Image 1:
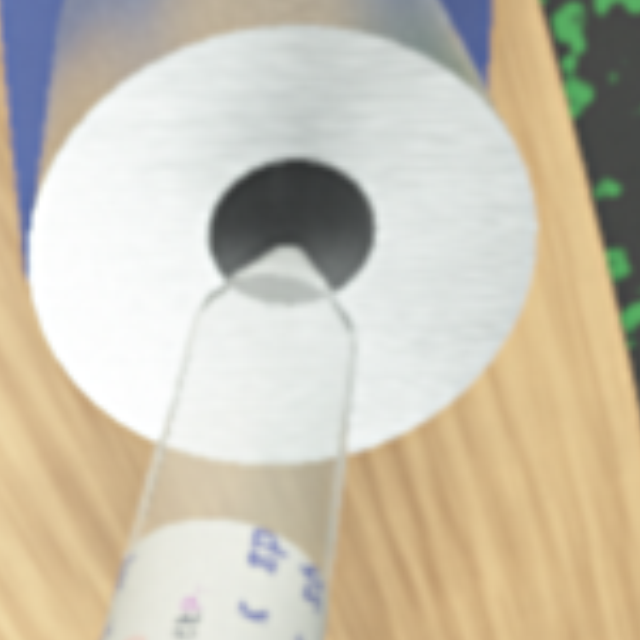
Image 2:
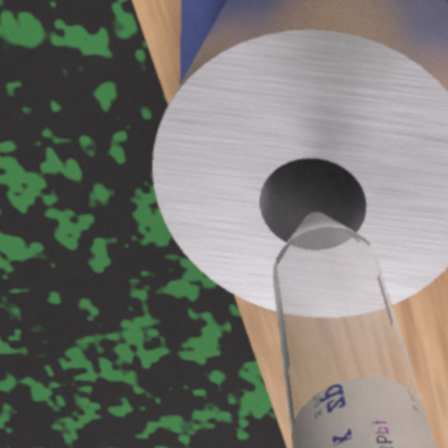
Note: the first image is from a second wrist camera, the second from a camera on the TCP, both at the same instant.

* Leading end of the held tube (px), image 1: (288, 263)
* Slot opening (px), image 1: (292, 234)
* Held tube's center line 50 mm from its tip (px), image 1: (231, 553)
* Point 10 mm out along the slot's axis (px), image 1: (300, 277)
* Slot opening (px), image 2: (313, 205)
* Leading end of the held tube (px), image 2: (315, 222)
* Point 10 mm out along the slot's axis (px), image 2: (308, 232)
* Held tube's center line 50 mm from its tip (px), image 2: (353, 401)
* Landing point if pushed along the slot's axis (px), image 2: (318, 205)
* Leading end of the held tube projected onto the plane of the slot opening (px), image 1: (283, 235)
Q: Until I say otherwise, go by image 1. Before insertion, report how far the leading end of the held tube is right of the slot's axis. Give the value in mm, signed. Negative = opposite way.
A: -1.1
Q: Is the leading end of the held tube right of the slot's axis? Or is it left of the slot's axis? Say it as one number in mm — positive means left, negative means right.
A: 1.1
